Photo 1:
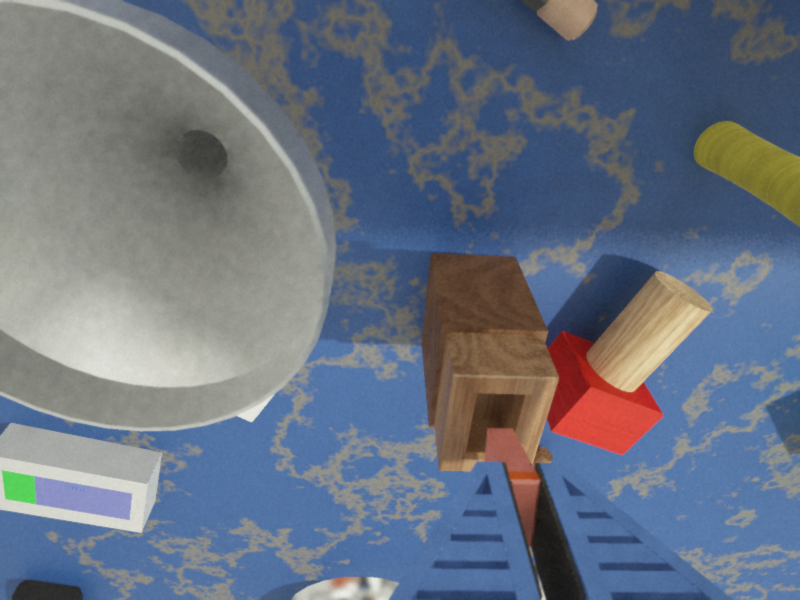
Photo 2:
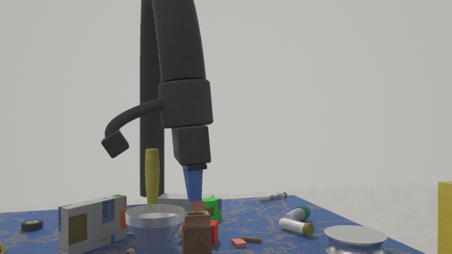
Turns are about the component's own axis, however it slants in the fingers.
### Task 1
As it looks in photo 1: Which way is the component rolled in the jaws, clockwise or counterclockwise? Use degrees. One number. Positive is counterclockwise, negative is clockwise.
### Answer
0
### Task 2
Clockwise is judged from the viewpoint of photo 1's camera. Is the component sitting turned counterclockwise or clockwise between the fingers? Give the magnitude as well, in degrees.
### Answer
0°
